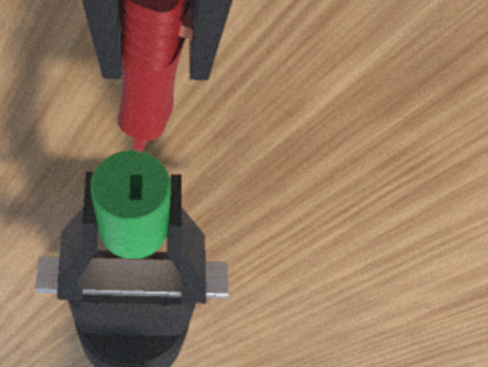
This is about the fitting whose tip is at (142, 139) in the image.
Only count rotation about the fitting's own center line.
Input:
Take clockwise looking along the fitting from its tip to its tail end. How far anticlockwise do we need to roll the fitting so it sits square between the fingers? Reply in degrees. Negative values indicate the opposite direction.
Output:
-21
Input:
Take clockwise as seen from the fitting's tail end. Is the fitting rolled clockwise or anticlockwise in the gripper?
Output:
clockwise
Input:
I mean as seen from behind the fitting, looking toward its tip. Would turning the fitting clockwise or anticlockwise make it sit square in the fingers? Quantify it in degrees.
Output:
anticlockwise, 21°
